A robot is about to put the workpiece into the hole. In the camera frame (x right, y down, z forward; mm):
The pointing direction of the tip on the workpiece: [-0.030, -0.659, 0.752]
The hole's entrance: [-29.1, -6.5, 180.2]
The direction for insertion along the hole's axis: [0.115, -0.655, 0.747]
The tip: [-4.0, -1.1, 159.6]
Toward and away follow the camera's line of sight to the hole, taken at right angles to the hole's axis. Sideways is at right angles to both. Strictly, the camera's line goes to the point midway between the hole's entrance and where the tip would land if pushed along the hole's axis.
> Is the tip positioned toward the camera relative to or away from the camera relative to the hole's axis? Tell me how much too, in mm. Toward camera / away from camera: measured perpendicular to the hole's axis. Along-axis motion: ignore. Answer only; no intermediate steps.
toward, 17 mm
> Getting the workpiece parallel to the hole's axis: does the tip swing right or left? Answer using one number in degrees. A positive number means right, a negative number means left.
8
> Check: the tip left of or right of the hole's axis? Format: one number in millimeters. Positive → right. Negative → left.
23
